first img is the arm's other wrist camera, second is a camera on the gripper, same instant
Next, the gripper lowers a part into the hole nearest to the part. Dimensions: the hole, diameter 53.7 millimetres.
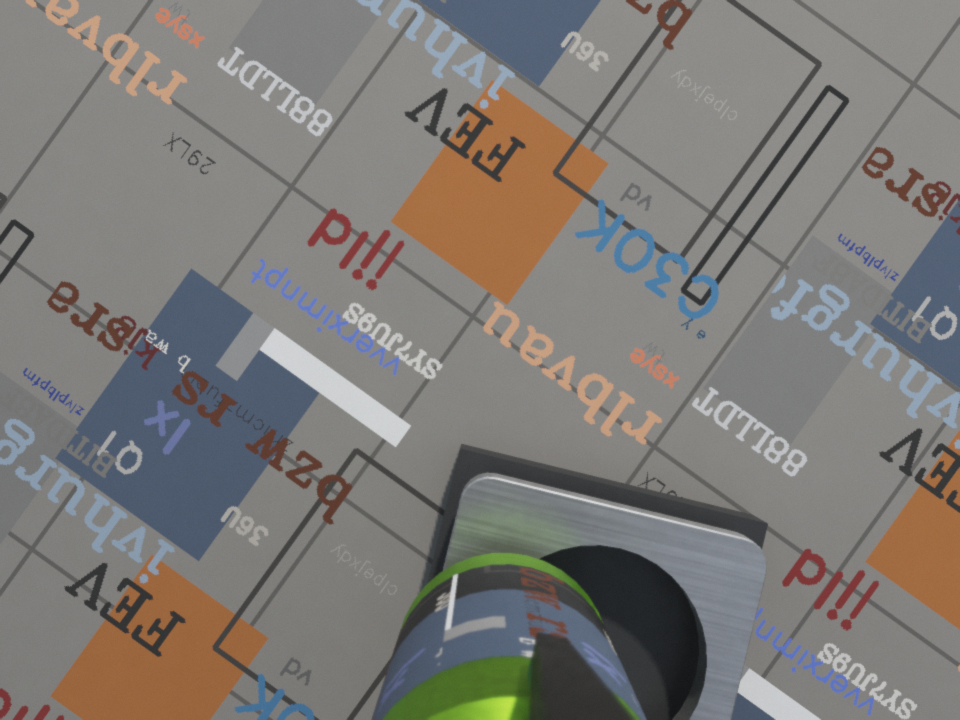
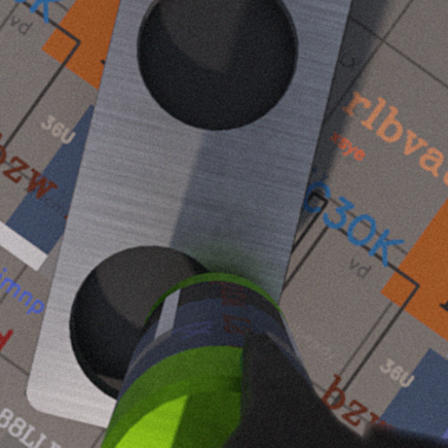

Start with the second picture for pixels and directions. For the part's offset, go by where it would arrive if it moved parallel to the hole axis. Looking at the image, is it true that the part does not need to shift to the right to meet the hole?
Yes
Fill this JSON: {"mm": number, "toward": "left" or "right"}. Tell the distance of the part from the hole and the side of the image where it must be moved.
{"mm": 21.9, "toward": "left"}
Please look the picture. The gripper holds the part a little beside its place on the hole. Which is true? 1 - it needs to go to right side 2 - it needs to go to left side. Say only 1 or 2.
2
